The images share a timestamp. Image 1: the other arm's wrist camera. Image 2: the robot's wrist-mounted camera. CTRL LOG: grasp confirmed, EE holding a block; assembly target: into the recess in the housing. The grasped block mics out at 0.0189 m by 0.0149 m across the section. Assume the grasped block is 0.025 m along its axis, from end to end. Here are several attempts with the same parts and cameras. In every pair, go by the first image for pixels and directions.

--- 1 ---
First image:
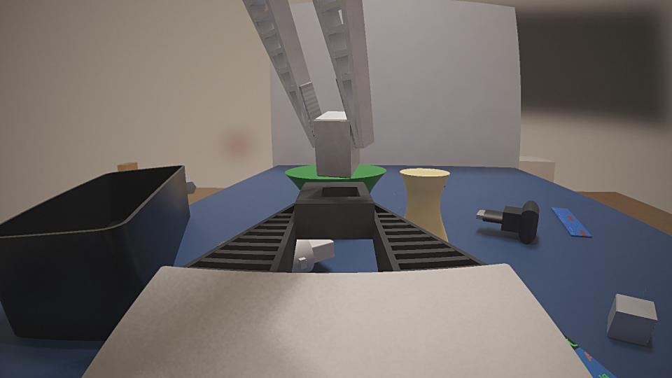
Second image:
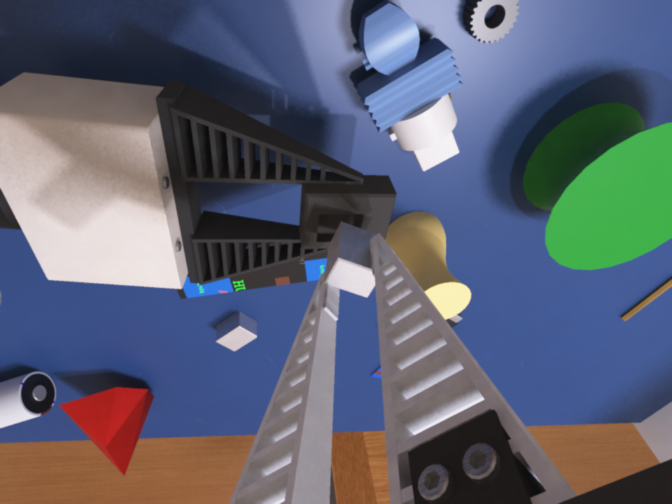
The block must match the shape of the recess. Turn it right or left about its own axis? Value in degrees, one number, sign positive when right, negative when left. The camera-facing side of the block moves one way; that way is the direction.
+16
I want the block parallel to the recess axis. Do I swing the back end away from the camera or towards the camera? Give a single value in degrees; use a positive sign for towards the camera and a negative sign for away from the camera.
-12
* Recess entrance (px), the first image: (340, 191)

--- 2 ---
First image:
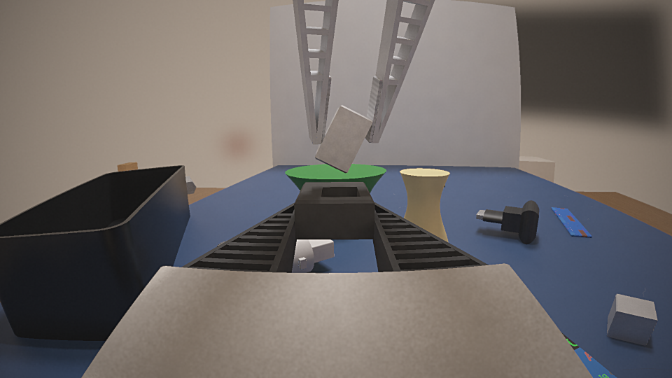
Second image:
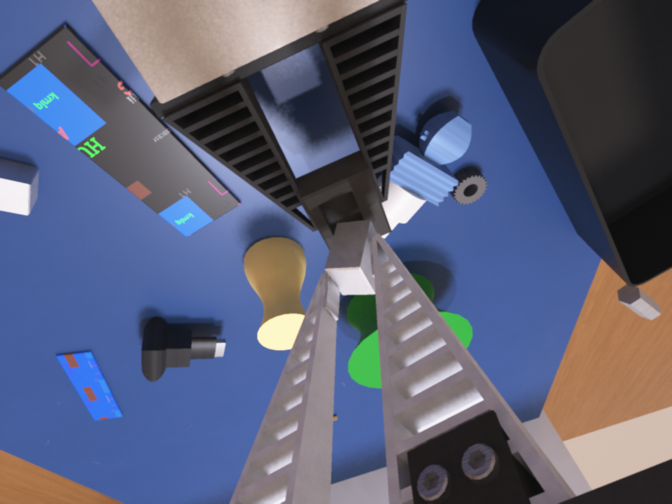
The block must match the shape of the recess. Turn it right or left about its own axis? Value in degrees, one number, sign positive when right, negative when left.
-2
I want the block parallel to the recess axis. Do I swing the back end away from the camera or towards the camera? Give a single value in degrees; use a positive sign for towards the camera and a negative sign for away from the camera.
+2
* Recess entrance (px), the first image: (340, 191)

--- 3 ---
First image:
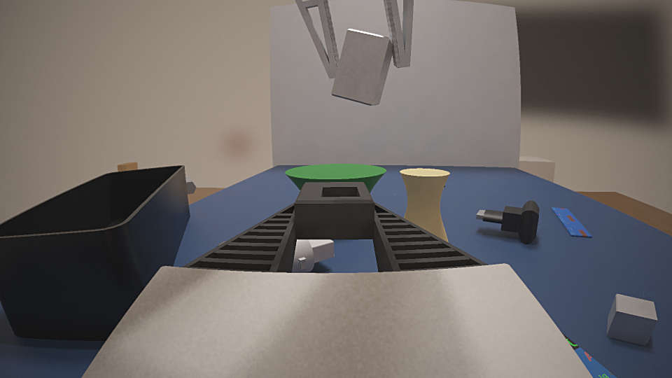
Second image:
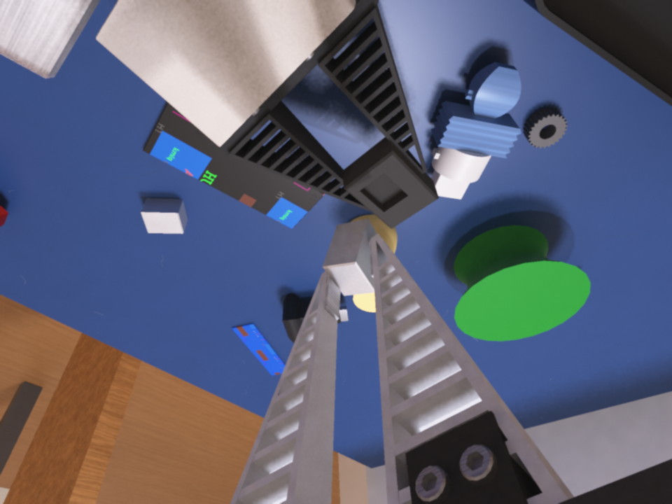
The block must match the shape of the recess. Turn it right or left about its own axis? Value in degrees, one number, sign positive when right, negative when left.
+15
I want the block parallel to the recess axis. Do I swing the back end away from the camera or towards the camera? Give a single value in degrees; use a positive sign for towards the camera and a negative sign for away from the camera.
-8
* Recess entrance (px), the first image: (340, 191)

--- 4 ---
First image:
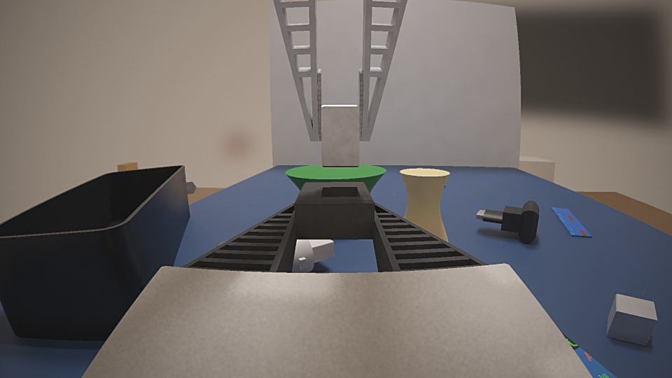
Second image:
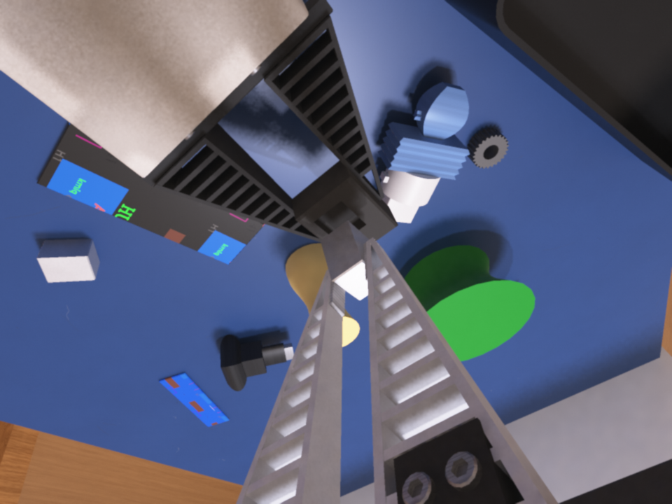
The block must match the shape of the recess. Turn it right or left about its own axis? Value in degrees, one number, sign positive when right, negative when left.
0
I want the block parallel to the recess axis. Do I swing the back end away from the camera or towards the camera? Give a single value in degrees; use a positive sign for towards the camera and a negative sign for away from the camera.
0
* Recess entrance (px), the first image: (340, 191)

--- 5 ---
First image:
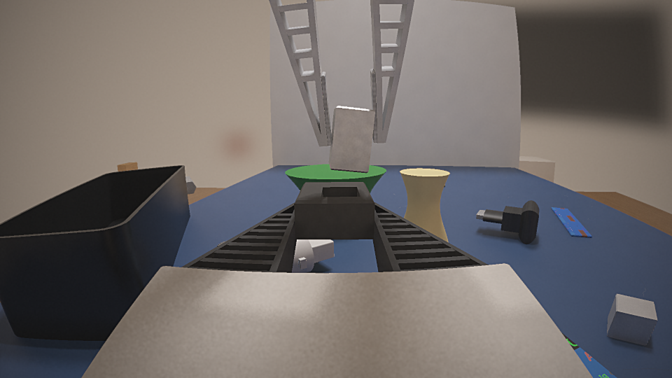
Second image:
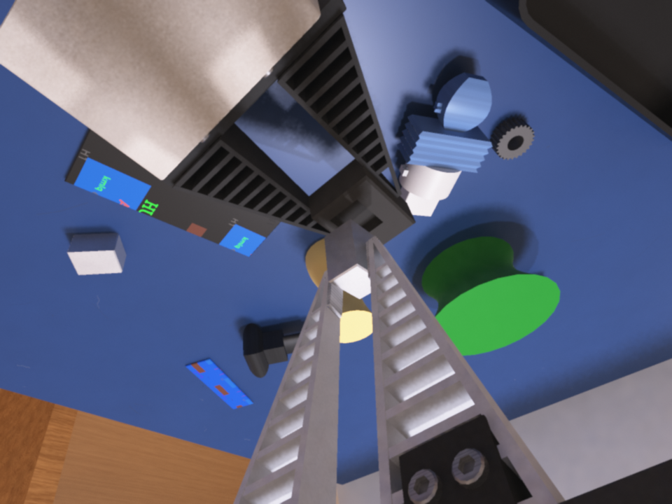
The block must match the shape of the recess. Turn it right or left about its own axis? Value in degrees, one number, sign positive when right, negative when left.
-3
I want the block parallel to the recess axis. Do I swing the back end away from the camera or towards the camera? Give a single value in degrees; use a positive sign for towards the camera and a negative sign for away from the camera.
0
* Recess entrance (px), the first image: (340, 191)
